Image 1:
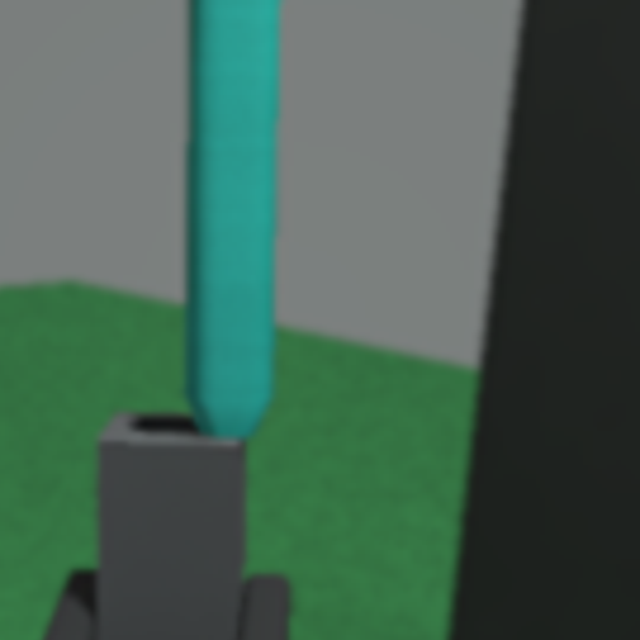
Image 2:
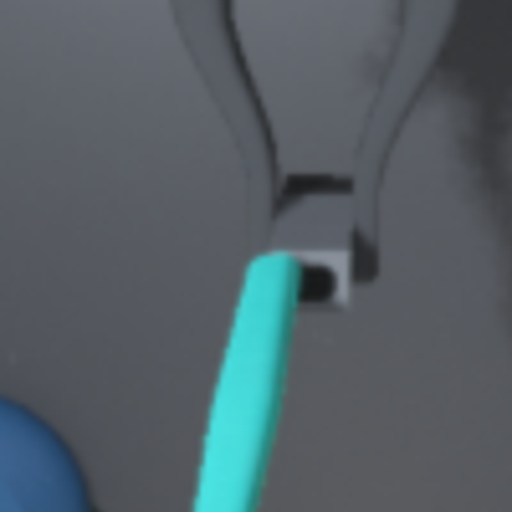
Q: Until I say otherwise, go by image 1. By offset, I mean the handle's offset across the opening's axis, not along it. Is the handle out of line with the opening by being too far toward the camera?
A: Yes
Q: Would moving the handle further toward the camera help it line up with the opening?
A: No
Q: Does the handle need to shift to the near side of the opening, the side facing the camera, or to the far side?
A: far
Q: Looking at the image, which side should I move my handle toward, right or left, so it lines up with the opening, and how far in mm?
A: Left, 5 mm
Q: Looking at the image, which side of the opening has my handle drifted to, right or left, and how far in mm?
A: Right, 5 mm
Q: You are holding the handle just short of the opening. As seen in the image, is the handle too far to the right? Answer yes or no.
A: Yes
